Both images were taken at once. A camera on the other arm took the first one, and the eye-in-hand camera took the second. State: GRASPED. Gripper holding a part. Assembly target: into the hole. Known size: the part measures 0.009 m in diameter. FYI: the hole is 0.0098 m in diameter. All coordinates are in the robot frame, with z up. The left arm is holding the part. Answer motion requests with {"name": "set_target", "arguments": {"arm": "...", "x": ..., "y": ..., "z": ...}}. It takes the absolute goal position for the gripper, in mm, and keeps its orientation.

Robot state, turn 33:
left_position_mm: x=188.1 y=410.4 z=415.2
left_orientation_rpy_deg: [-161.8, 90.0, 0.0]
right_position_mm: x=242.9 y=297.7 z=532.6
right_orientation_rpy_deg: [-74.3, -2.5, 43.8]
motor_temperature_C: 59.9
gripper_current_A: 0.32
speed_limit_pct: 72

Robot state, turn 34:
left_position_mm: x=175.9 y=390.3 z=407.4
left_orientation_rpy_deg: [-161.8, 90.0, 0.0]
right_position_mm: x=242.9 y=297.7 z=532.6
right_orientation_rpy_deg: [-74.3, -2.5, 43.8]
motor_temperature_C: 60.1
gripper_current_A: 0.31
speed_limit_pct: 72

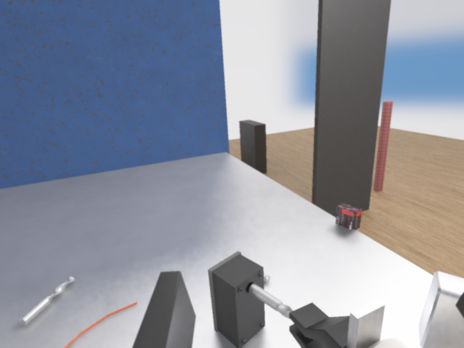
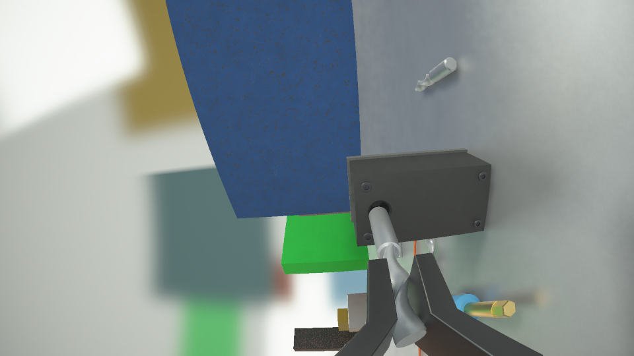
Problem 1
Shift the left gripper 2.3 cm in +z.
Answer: {"name": "set_target", "arguments": {"arm": "left", "x": 175.9, "y": 390.3, "z": 430.4}}
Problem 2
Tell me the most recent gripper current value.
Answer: 0.31 A
